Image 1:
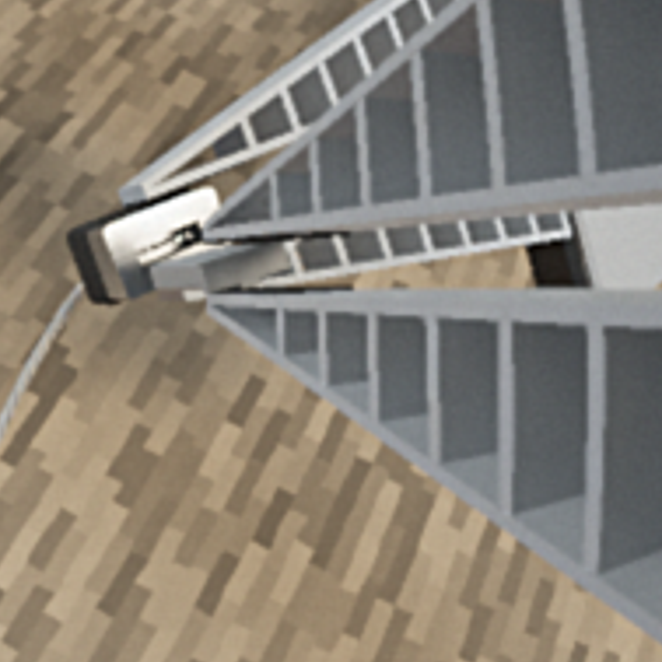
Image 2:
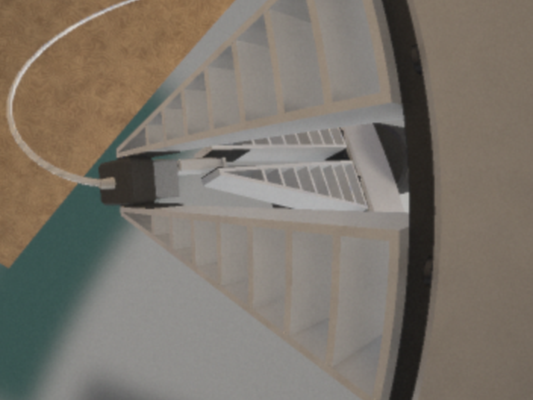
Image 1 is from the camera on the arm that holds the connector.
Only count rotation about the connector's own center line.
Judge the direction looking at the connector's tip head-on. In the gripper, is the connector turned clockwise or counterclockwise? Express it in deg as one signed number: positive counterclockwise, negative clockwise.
-13
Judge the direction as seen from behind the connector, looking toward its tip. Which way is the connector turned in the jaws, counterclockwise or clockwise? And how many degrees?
Counterclockwise, 13 degrees
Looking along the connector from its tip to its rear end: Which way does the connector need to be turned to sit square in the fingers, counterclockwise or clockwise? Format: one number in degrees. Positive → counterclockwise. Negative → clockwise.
13
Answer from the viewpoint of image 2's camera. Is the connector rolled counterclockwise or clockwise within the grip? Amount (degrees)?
Clockwise, 13 degrees
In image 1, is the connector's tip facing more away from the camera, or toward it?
Away
